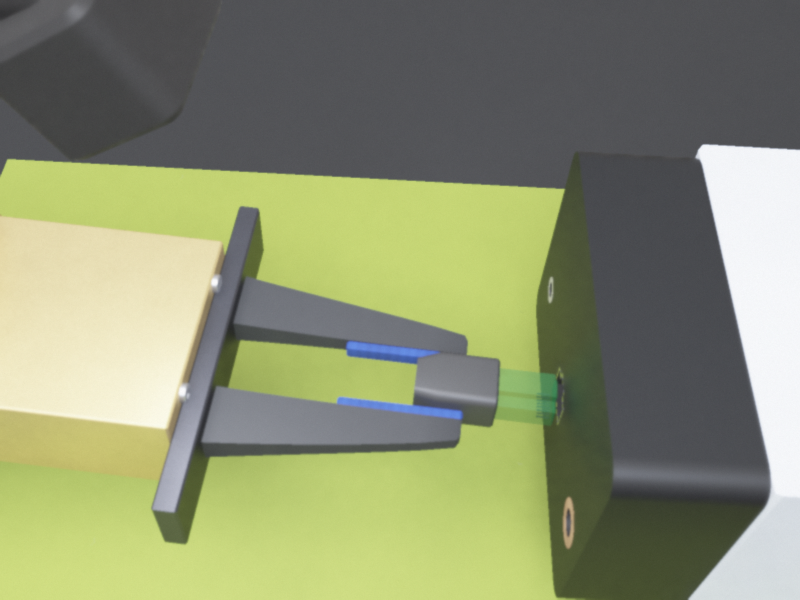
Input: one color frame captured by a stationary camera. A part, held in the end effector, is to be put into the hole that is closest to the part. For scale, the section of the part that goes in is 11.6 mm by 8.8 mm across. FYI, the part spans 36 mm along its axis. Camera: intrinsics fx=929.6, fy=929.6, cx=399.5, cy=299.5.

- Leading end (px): (553,400)
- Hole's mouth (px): (558,396)
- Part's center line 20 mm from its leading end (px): (477,391)
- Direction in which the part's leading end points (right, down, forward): [0.99, 0.11, -0.03]
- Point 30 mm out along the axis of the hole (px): (445,389)
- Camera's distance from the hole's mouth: 25.0 cm
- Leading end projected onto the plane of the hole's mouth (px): (561,400)
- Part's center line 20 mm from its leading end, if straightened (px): (477,396)
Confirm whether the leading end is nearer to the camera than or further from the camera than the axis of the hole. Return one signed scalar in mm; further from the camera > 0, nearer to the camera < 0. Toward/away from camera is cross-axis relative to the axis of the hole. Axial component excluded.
-3.4
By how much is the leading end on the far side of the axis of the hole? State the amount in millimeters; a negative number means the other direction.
-3.4
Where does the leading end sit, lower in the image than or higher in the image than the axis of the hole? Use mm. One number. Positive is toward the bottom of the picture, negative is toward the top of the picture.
1.1
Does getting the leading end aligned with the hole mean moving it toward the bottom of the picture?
No
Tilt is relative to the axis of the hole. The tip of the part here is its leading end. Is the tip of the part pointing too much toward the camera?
Yes
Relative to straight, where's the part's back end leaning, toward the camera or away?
It's leaning away from the camera.
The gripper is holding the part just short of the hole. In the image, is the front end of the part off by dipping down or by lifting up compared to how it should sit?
down
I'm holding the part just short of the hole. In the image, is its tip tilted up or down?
Down
